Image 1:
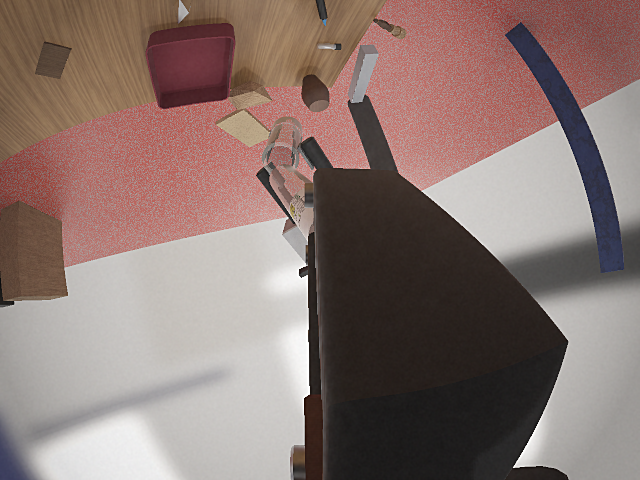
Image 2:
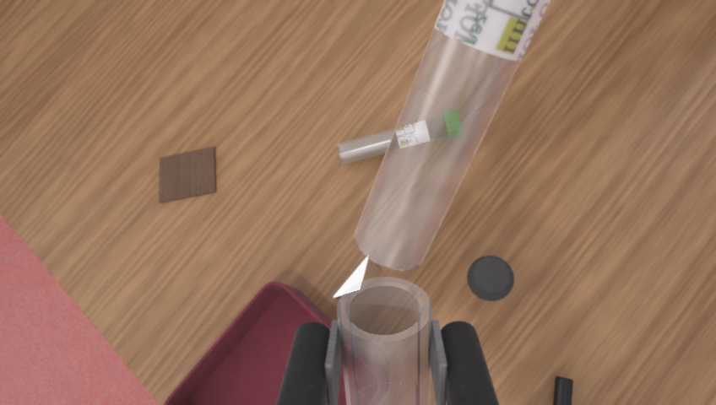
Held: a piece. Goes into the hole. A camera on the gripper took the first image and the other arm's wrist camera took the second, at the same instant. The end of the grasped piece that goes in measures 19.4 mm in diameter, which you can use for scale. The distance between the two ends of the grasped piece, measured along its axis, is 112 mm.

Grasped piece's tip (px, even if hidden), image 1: [283, 178]
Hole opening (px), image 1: [280, 159]
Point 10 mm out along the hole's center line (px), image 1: [279, 165]
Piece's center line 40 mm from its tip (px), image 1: [300, 196]
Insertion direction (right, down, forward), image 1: [-0.05, -0.67, 0.74]
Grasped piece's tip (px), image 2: [387, 248]
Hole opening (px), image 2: [384, 306]
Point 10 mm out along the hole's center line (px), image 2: [382, 280]
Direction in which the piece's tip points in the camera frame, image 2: [-0.31, 0.82, 0.47]
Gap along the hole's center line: 24 mm
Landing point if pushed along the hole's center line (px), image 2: [390, 317]
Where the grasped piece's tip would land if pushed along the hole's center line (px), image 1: [286, 163]
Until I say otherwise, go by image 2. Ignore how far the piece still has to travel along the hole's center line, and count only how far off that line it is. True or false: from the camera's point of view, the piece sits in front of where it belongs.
True
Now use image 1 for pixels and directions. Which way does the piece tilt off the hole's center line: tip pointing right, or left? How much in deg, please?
Left, 14°
